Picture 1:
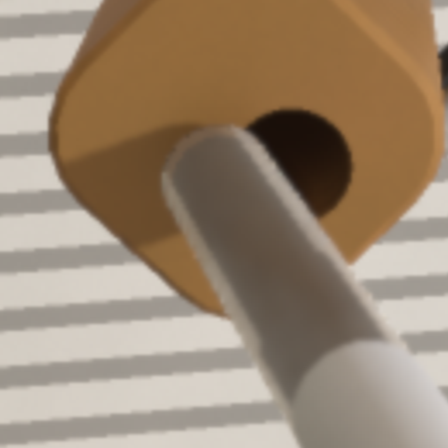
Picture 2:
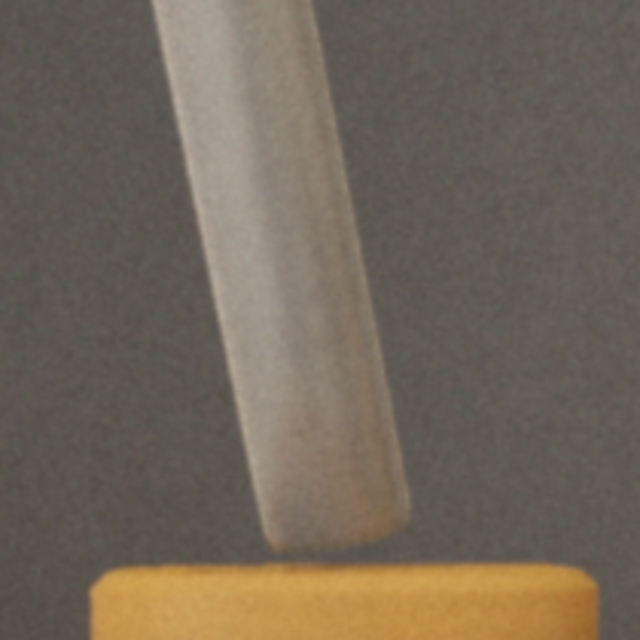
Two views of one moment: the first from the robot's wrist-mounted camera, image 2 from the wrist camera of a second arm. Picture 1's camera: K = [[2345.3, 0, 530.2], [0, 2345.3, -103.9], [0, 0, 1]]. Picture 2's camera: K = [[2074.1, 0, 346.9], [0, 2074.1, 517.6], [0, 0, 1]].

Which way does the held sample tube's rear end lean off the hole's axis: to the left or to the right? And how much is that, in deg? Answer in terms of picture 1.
Right, 15 degrees
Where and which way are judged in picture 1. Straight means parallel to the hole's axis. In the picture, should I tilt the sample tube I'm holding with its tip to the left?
No
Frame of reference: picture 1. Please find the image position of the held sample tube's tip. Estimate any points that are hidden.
(214, 174)
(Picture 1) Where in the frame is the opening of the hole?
(291, 167)
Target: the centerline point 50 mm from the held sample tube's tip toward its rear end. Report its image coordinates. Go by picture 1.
(365, 414)
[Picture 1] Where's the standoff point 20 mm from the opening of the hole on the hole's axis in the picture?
(282, 244)
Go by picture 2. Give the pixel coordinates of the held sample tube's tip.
(340, 535)
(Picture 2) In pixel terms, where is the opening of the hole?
(267, 570)
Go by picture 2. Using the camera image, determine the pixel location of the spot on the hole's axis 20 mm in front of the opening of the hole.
(265, 233)
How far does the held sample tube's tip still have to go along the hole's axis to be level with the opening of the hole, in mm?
2 mm
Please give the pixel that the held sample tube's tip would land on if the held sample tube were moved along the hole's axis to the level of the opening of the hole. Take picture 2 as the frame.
(340, 568)
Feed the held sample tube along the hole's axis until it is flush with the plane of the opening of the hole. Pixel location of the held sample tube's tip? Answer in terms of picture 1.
(216, 167)
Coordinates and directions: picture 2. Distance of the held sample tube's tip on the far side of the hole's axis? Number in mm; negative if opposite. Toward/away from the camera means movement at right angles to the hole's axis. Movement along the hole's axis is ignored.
4
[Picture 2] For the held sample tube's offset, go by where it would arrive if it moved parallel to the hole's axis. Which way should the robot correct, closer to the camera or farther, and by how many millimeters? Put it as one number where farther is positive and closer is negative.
-4 mm
